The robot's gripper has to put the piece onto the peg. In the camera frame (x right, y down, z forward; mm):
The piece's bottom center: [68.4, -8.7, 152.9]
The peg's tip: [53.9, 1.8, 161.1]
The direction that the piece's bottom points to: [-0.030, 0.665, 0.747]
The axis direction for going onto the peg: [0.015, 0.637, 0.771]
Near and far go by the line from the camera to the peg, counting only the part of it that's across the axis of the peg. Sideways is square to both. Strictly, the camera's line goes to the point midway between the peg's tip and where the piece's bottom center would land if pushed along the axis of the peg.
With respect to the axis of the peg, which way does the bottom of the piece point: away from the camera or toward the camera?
toward

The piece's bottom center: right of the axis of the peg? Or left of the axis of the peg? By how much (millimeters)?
right, 11.4 mm

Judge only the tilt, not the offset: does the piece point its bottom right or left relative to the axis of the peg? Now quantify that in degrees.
left, 1°

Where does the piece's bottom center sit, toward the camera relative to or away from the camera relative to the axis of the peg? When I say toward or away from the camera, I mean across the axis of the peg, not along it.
away
